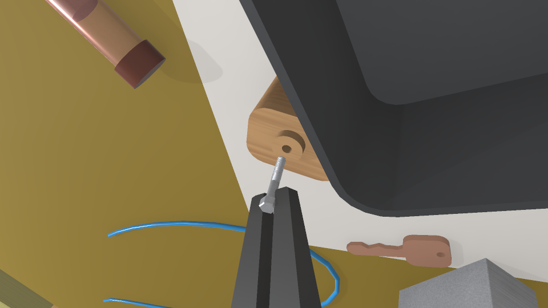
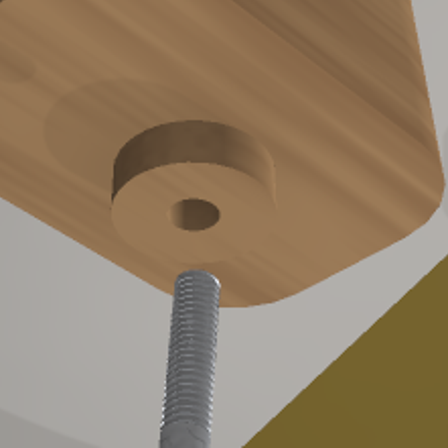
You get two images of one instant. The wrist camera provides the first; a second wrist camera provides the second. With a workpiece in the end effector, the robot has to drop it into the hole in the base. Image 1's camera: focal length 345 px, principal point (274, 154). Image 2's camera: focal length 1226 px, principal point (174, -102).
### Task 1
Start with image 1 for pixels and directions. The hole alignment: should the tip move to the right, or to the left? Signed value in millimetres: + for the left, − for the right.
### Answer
-0.1
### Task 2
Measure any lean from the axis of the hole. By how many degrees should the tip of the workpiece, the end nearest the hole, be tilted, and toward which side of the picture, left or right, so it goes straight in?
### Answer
7° to the right
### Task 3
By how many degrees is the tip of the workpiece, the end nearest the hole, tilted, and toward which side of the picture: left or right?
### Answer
7° to the left
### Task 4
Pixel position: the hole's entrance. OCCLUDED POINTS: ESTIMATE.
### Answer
(286, 149)
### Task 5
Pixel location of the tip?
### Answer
(281, 159)
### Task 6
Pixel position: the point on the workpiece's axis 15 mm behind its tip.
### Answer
(271, 193)
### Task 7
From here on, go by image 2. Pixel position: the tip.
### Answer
(197, 283)
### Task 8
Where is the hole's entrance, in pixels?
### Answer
(193, 215)
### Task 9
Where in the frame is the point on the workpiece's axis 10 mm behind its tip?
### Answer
(186, 424)
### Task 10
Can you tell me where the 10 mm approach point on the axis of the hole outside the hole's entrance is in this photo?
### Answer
(193, 351)
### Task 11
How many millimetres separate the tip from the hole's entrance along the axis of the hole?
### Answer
5.3 mm
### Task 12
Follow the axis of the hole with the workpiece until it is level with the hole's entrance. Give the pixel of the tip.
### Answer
(197, 215)
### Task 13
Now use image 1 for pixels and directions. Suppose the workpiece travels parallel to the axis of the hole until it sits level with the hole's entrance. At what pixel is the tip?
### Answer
(286, 149)
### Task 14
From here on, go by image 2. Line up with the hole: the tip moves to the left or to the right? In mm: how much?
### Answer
0.3 mm left
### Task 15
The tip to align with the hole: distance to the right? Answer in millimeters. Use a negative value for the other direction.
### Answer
-0.3
